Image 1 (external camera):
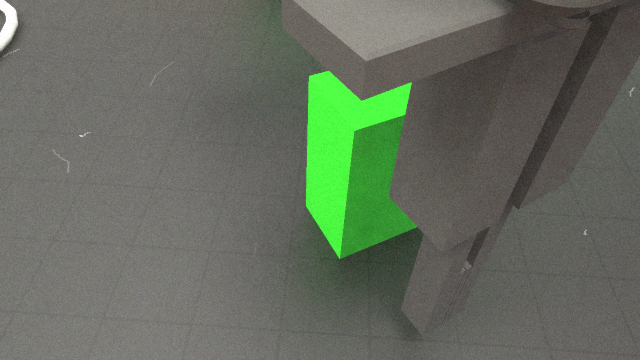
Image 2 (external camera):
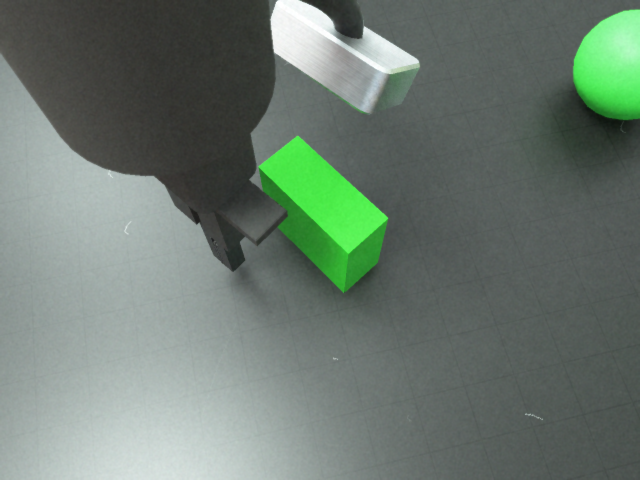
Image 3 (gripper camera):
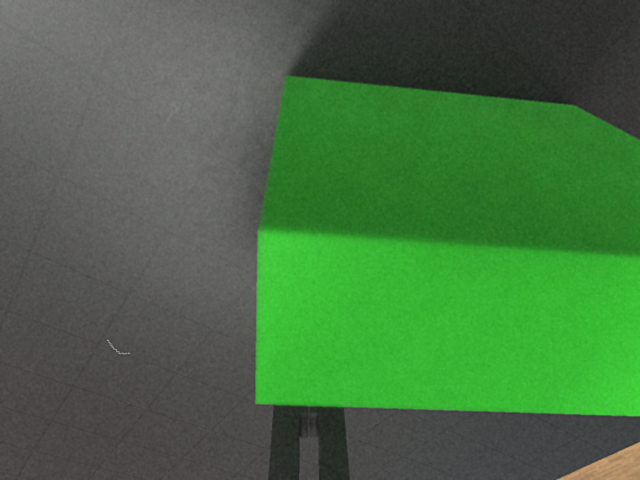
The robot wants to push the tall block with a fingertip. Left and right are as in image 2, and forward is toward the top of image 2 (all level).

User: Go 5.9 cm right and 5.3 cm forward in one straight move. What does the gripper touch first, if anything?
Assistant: The tall block
